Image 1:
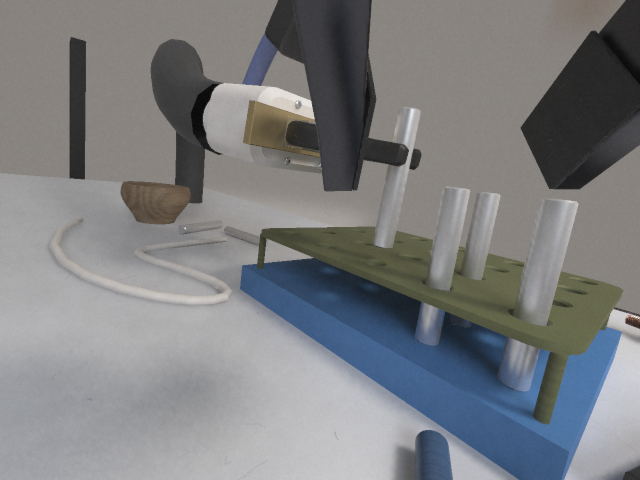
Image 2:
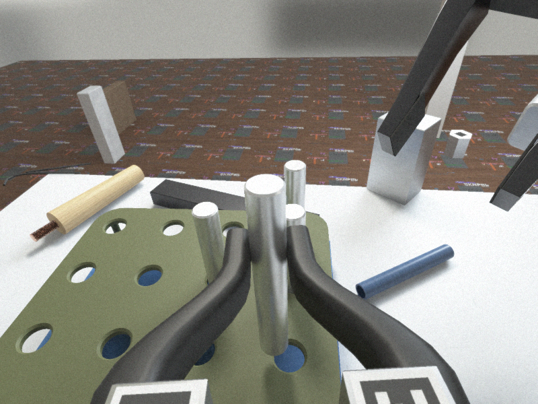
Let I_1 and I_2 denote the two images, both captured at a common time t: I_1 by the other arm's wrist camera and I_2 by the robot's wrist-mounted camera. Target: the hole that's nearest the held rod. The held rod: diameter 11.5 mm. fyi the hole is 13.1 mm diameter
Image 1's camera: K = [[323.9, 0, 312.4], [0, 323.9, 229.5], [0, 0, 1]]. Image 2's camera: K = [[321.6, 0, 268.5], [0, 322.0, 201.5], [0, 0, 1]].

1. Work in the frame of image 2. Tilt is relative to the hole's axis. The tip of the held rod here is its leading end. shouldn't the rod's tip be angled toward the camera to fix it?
no
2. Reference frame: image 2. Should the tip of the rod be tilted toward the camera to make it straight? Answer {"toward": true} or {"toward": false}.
{"toward": false}
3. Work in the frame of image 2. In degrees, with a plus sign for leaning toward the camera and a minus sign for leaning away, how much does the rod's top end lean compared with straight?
-2°
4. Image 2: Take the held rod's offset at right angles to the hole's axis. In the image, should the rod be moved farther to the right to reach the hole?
Yes
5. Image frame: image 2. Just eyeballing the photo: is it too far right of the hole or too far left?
It's too far left.
